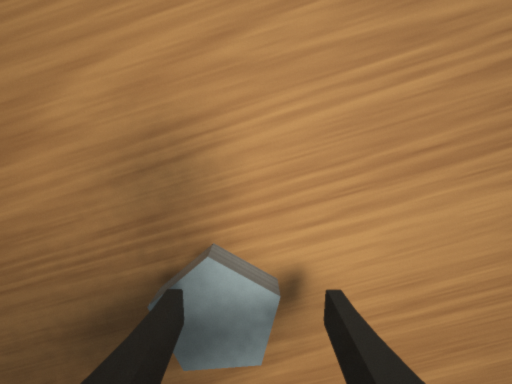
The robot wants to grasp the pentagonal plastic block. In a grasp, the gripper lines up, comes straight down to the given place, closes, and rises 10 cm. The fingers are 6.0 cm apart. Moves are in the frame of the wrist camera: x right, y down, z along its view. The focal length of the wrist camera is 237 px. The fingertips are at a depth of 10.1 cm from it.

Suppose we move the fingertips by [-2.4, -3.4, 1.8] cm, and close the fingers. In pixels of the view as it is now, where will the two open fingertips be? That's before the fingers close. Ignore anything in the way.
[147, 220] and [267, 220]

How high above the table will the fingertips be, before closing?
0.4 cm

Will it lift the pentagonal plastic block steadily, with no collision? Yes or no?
No

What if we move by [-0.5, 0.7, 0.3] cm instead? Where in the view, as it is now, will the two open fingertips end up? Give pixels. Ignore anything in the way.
[175, 317] and [311, 317]
